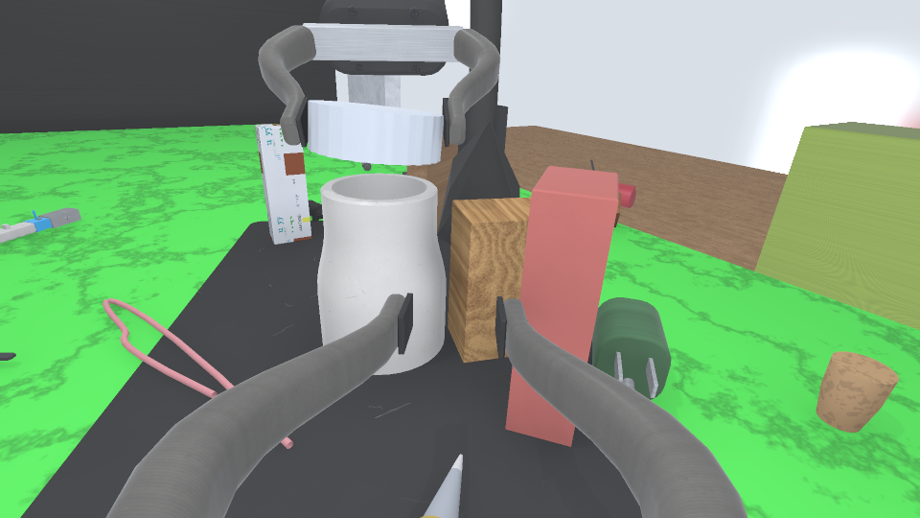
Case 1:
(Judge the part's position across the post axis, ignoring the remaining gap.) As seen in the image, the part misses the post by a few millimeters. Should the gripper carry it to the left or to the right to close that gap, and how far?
To the right, 1.3 mm
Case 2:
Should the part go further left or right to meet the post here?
right
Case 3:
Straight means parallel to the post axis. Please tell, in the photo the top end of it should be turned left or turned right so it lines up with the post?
left
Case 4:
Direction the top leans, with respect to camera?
Away from the camera.
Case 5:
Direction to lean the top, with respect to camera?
Toward the camera.
